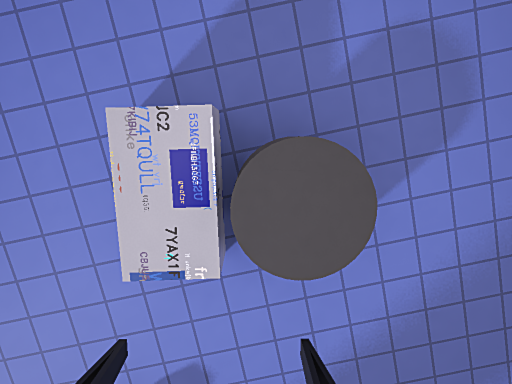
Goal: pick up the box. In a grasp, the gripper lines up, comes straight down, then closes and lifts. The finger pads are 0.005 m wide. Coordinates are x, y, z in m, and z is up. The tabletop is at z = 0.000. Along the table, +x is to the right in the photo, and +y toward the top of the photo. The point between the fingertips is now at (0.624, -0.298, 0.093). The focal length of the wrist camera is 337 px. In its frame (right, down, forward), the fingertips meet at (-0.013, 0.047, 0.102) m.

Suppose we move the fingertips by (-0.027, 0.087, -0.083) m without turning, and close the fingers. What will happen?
The fingers miss it, and close on air.

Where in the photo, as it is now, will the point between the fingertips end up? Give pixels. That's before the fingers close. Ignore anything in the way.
(174, 86)
